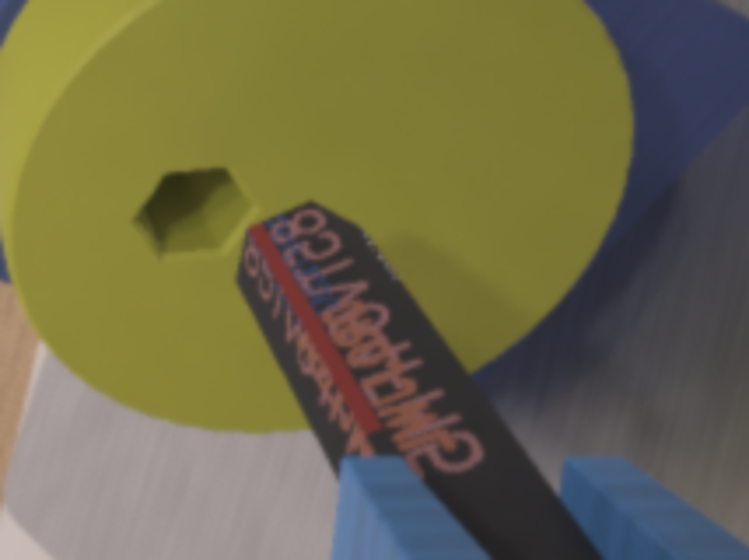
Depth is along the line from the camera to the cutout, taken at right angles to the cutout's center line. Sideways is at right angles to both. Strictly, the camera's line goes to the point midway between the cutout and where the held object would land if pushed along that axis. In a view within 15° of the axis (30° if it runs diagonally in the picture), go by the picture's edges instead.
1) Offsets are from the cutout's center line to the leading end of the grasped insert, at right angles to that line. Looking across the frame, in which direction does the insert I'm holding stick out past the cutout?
To the right.
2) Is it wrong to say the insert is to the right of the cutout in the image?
No
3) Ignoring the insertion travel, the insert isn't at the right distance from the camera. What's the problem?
It's too close to the camera.
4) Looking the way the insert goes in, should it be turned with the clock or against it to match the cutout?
With it
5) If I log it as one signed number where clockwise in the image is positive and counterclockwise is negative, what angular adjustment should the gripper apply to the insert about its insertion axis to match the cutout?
23°
